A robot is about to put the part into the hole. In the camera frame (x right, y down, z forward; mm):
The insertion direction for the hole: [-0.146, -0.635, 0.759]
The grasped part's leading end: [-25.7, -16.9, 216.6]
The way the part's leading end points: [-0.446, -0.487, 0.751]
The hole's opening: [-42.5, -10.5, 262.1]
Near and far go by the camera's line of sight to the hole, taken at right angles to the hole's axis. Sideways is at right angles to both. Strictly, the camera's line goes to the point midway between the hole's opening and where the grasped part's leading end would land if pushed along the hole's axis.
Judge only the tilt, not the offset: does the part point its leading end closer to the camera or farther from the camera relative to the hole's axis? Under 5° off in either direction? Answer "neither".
Farther
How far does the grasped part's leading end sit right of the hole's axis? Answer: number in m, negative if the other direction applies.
0.011
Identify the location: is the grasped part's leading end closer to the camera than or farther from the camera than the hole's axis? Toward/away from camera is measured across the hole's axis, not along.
Closer
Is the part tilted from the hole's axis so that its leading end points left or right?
Left
